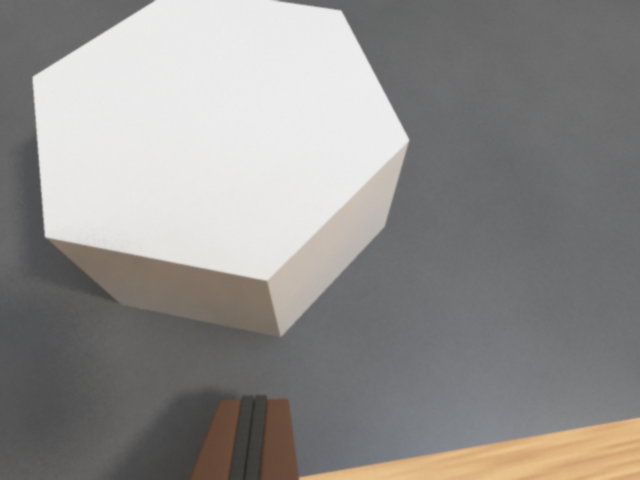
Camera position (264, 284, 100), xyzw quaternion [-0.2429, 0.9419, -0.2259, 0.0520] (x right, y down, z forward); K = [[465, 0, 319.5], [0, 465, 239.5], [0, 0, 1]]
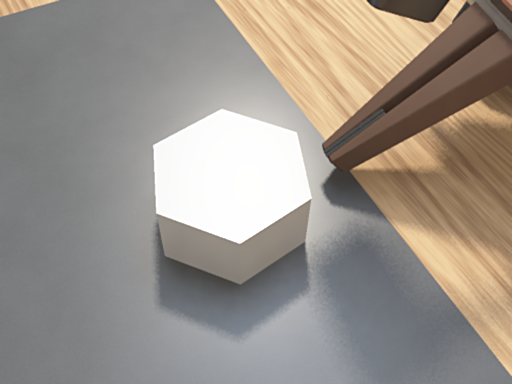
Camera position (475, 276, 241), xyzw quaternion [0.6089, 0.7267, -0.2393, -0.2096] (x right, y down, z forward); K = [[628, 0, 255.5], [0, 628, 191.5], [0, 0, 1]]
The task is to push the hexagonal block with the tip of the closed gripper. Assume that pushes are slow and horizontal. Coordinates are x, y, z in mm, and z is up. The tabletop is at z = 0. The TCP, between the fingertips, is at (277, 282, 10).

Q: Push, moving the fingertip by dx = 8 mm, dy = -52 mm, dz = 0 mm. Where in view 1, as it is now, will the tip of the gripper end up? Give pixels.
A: (350, 190)

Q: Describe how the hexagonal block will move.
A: It slides, and turns counterclockwise by about 35° (seen from above).
